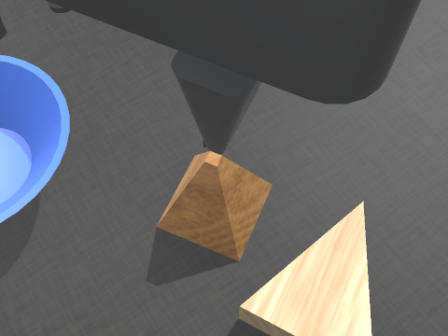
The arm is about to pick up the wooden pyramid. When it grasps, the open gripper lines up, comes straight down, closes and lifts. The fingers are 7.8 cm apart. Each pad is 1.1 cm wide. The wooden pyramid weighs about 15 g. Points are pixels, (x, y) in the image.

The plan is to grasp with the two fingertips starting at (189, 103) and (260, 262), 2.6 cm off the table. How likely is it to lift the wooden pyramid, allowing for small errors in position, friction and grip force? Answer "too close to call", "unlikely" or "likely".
too close to call
